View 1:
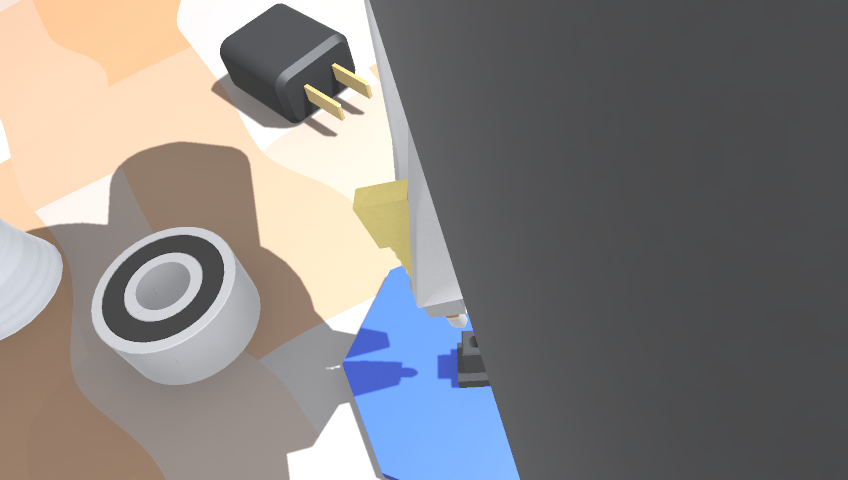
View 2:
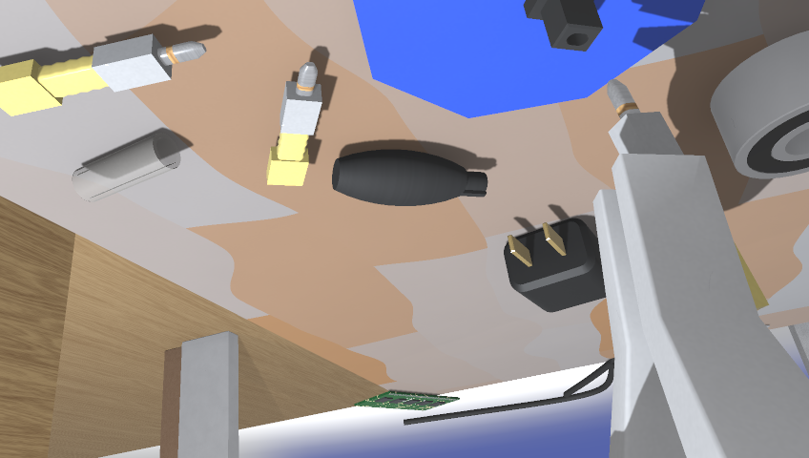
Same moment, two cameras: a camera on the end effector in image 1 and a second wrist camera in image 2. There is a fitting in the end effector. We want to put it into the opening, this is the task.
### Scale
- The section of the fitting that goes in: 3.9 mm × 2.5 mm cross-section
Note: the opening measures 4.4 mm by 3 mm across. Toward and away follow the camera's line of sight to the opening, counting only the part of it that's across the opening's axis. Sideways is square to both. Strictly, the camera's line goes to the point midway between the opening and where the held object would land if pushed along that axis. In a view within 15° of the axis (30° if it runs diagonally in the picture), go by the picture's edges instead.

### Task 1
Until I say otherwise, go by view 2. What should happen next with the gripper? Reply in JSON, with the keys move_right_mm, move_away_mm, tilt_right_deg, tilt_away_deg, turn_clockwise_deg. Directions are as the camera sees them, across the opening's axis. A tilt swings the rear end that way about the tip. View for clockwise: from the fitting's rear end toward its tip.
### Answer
{"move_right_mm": -3.3, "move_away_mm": -0.3, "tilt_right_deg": -8, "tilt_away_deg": -8, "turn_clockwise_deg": -3}
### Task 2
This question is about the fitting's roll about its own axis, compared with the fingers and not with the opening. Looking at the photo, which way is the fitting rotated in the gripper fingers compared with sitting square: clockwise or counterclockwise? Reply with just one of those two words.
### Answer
clockwise
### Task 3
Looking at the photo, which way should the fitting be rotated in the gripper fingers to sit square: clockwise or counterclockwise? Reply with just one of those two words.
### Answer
counterclockwise
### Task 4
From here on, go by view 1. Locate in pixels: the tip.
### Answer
(461, 325)
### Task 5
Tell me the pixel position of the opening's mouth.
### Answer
(478, 341)
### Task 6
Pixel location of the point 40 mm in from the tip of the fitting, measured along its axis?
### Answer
(392, 212)
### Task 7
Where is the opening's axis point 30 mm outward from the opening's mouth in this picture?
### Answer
(464, 269)
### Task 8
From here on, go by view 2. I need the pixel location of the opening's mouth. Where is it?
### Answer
(577, 39)
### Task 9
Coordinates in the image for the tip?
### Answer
(612, 81)
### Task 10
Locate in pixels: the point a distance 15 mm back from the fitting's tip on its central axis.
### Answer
(649, 151)
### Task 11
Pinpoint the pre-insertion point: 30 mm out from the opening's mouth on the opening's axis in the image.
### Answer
(621, 173)
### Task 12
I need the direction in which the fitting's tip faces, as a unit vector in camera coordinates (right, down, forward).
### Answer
[-0.30, -0.88, 0.37]
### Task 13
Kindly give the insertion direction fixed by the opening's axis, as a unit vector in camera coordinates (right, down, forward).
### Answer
[-0.12, -0.89, 0.45]
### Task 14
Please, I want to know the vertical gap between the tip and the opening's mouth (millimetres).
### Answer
12 mm
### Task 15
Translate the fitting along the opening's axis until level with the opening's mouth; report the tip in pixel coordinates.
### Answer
(595, 33)
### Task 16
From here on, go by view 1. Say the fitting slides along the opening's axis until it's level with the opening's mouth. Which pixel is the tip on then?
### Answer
(466, 350)
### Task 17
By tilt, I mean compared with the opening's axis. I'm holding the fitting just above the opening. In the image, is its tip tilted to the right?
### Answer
Yes
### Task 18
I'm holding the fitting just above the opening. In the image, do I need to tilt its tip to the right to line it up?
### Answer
No
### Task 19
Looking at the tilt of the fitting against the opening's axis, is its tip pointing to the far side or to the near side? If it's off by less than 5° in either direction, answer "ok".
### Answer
ok
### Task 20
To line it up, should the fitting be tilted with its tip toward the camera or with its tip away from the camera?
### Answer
Tilt it 2.3° with its tip away from the camera.
